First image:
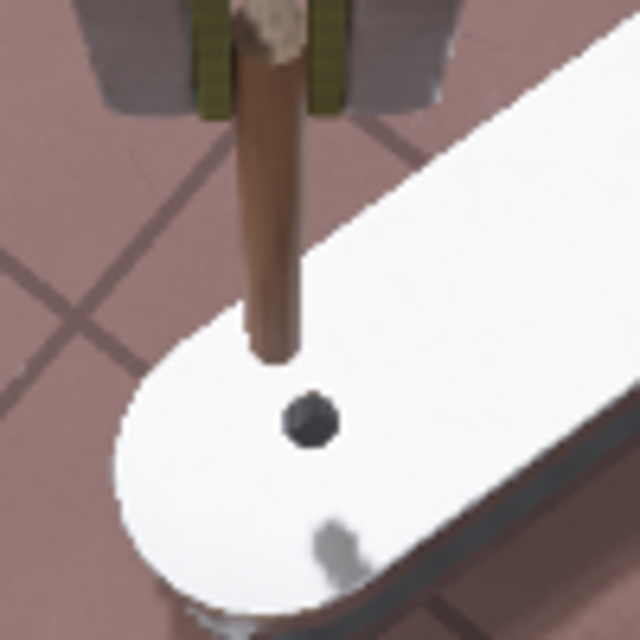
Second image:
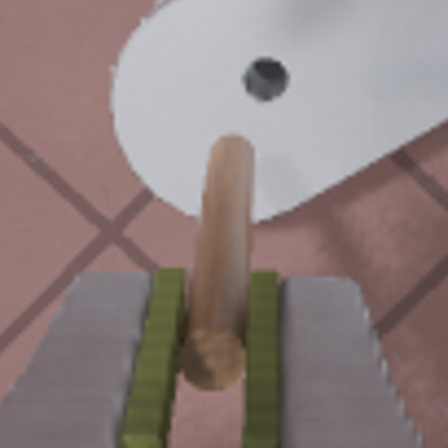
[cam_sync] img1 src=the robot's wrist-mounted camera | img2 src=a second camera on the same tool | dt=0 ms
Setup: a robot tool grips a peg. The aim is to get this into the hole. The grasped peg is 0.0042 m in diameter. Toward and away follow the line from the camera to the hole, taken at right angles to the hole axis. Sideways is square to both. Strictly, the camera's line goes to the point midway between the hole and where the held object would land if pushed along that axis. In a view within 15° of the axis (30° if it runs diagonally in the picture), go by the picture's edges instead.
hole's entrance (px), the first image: (310, 420)
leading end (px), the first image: (274, 339)
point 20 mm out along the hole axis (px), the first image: (281, 354)
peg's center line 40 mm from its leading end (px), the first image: (270, 91)
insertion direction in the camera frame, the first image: [0.10, 0.21, 0.97]
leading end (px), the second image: (232, 157)
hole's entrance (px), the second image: (265, 80)
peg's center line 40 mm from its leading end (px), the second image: (216, 316)
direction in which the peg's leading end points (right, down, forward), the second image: [-0.02, -0.13, 0.99]
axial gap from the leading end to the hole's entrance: 23.9 mm
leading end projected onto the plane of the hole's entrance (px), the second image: (265, 80)
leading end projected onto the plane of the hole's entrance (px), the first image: (309, 420)

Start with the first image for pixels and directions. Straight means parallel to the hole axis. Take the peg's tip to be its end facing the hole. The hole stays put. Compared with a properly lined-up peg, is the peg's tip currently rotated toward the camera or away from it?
The tip is rotated 2° toward the camera.

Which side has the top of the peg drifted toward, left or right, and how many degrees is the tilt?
Right, 8°

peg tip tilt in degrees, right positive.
-8

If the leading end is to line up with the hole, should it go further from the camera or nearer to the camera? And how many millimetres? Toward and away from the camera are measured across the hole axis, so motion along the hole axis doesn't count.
0.0 mm

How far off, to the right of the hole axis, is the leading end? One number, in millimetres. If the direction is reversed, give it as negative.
0.0

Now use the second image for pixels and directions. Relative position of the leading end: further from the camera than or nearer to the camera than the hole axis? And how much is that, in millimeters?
0.0 mm

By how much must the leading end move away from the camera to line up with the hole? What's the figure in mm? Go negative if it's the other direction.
0.0
